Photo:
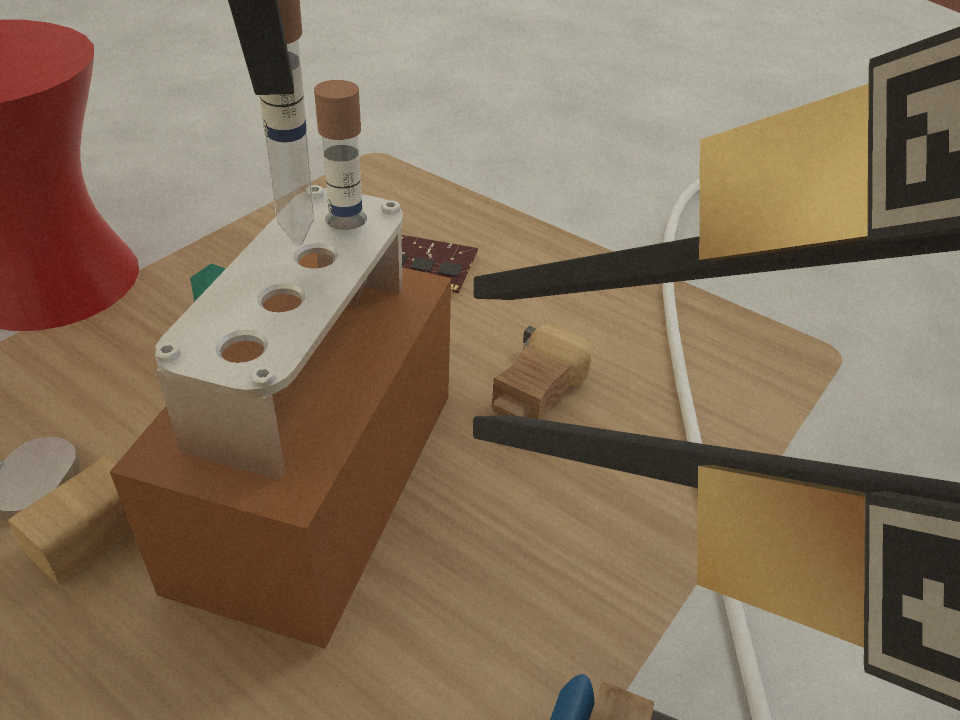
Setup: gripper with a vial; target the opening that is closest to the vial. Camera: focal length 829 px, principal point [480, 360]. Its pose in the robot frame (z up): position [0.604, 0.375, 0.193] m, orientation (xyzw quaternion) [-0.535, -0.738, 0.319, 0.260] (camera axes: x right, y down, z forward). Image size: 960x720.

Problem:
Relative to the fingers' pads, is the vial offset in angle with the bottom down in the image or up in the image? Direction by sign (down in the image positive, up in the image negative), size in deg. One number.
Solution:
28
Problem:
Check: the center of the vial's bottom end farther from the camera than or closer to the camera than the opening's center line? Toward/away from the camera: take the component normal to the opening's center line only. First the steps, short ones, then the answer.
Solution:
Bottom at [298, 243], opening at [315, 255]
Gap along the axis ≈ 6.8 mm
Pushed straight in, it lands at [300, 262]
Its miss has a component of 5.7 px closer to the camera
Scale that way ≈ 1.94 px/mm
Offset = 5.7 / 1.94 = 2.9 mm
Answer: closer
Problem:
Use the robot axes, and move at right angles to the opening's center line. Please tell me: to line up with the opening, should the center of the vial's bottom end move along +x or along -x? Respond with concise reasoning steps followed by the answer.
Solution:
Move right ≈ 4.6 mm, along [-0.49, 0.87, 0.00]
Move farther from the camera ≈ 2.9 mm, along [-0.87, -0.49, 0.00]
x: 4.6 × -0.49 + 2.9 × -0.87 = -4.8 mm
Answer: -x
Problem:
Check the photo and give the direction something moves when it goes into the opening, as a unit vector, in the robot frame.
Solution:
[0.00, 0.00, -1.00]
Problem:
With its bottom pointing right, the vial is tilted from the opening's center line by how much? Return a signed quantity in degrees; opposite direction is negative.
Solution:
-1
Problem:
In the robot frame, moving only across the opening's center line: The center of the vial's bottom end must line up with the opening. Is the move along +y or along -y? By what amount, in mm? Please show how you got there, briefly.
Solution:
Move right ≈ 4.6 mm, along [-0.49, 0.87, 0.00]
Move farther from the camera ≈ 2.9 mm, along [-0.87, -0.49, 0.00]
y: 4.6 × 0.87 + 2.9 × -0.49 = 2.6 mm
Answer: +y, 2.6 mm
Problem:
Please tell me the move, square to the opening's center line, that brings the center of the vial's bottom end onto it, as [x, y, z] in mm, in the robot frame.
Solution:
[-4.8, 2.6, 0.0]
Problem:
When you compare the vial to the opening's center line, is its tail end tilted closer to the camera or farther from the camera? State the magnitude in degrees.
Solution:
closer, 8°
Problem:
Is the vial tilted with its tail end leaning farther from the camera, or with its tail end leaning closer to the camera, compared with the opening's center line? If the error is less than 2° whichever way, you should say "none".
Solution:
closer
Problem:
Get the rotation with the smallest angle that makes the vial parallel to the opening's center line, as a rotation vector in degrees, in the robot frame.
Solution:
[4, -6, 0]
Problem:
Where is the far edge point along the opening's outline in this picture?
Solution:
[314, 245]
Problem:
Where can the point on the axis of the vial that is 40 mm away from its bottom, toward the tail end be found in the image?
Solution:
[284, 121]
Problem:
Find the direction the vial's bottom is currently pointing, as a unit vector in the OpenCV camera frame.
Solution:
[-0.08, 0.65, 0.75]
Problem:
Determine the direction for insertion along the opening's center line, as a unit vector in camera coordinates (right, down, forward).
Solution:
[-0.04, 0.75, 0.66]
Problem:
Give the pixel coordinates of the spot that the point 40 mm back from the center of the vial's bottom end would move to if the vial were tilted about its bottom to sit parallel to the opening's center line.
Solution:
[282, 111]
